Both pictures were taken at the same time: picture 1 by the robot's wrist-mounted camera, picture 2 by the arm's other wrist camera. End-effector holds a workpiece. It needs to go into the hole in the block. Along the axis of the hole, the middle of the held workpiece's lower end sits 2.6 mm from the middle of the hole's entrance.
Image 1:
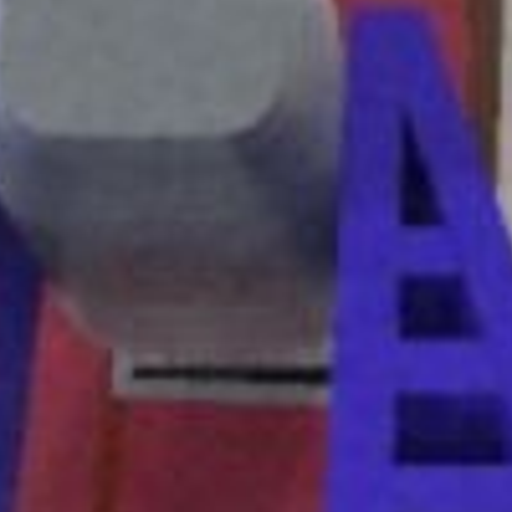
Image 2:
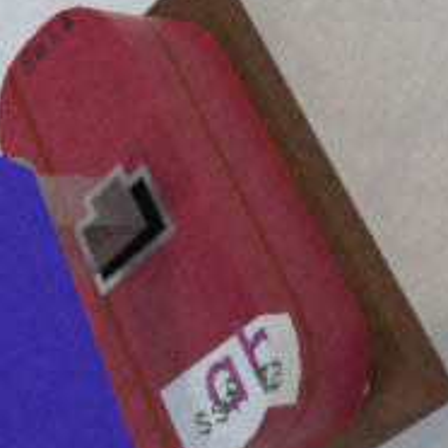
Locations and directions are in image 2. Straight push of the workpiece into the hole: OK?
Not yet. Twist the workpiece 2 deg clockwise, as seen from its back end. Then guide it straight in.
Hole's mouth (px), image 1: x=240, y=321
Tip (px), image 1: x=237, y=310
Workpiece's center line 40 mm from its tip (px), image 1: x=165, y=105
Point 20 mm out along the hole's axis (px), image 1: x=211, y=235
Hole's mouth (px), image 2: x=123, y=229
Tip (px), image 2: x=107, y=229
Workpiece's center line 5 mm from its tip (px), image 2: x=76, y=230
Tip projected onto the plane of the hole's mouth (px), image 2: x=123, y=229
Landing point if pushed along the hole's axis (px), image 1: x=240, y=321
